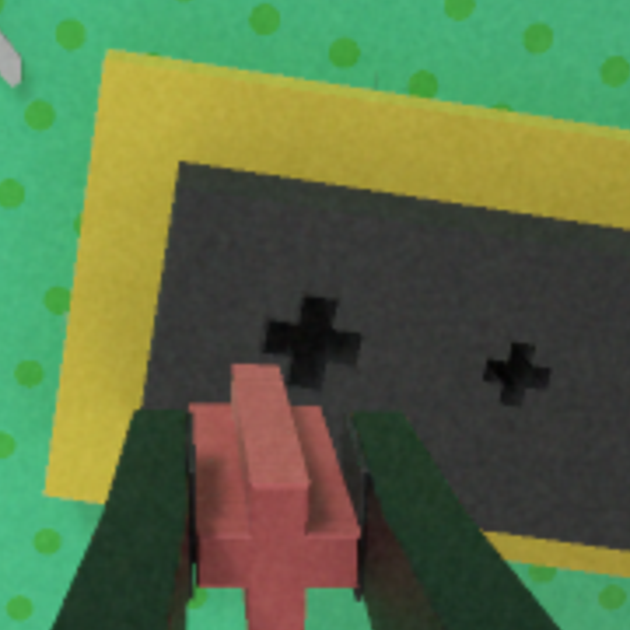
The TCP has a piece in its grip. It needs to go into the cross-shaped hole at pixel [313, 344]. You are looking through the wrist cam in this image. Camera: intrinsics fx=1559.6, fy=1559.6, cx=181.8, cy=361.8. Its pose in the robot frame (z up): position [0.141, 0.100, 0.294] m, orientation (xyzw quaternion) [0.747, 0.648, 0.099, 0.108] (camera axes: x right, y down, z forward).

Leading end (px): (253,426)
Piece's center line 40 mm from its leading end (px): (277,558)
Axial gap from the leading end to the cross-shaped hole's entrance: 69.3 mm
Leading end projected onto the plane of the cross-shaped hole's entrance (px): (231,284)
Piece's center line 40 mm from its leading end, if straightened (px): (275,565)
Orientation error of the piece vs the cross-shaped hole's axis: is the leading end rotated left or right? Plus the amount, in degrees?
Left, 1°
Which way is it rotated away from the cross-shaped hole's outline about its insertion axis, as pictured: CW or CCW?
CCW
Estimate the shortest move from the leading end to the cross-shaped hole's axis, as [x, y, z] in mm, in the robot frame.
[11.9, 11.9, 0.0]
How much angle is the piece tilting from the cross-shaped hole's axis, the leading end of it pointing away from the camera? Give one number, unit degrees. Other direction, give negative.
1
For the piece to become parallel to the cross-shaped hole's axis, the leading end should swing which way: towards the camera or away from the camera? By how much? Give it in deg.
Towards, 1°
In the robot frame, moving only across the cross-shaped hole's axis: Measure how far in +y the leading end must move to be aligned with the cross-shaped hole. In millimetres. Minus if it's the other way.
11.9
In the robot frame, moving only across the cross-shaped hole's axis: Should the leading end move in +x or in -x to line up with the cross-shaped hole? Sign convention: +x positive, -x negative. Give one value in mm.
11.9
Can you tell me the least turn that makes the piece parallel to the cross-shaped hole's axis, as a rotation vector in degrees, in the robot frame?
[0, 1, 0]
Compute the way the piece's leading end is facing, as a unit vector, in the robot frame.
[0.02, -0.01, -1.00]
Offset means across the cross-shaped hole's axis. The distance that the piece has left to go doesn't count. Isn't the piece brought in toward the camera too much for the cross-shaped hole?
Yes
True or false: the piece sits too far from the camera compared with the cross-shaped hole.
False
